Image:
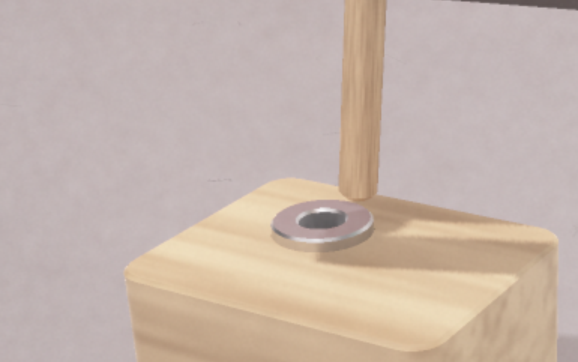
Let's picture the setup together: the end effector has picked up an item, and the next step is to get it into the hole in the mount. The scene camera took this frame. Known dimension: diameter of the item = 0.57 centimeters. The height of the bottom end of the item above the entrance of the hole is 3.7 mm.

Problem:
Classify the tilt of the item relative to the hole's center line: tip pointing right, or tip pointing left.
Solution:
Left
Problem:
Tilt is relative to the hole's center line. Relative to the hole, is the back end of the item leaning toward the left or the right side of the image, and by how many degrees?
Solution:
Toward the right side, 5 degrees
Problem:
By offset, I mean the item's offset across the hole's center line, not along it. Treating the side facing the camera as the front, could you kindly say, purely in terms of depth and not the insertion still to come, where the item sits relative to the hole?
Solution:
In front of it
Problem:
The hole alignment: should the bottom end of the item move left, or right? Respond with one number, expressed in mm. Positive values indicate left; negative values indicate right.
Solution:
5.4
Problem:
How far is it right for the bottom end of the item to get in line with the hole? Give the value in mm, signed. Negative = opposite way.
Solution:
-5.4
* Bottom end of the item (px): [357, 195]
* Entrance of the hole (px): [321, 218]
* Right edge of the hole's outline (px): [345, 217]
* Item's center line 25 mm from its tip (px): [364, 29]
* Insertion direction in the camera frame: [0.03, 0.88, 0.47]
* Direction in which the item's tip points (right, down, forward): [-0.06, 0.86, 0.50]
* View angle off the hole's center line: 67 deg
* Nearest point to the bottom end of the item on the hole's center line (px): [320, 195]
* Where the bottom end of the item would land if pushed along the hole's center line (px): [359, 219]
